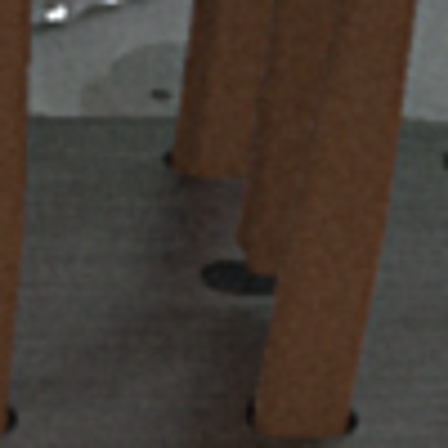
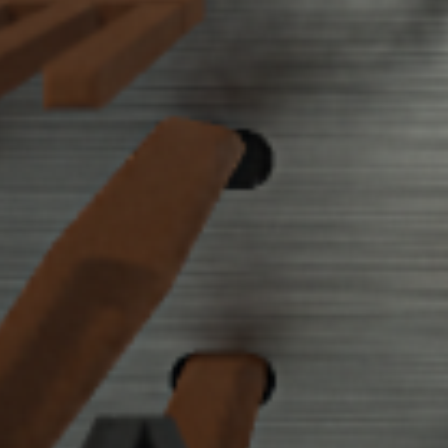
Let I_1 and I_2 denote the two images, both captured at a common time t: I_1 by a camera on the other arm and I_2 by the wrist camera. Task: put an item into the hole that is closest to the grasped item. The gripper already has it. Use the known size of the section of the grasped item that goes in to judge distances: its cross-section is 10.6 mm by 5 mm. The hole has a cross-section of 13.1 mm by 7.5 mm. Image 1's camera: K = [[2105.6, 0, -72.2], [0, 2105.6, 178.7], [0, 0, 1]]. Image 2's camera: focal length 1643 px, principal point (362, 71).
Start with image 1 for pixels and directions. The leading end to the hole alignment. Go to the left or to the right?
left
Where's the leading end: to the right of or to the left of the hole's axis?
right
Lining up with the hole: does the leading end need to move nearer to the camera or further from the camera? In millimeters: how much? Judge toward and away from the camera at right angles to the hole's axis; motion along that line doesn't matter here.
further, 2.9 mm
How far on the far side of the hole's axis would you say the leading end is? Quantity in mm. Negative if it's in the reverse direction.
-2.9
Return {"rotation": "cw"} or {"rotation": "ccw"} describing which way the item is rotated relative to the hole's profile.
{"rotation": "cw"}
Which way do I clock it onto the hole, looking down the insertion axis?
Counterclockwise
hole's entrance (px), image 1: (251, 277)
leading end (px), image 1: (274, 269)
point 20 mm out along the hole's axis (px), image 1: (274, 138)
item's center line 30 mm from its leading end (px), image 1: (311, 52)
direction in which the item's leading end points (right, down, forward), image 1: [-0.05, 0.85, 0.52]
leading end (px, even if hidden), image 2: (202, 136)
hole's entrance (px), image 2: (219, 159)
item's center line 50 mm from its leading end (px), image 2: (130, 240)
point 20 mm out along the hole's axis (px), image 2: (198, 195)
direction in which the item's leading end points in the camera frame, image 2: [0.03, -0.14, 0.99]
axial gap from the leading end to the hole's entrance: 3.6 mm
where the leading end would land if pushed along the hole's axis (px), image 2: (206, 131)
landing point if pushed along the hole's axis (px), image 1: (270, 293)
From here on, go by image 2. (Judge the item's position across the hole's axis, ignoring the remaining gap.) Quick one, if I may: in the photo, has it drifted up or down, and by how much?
Up, 3.5 mm
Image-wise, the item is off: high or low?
High
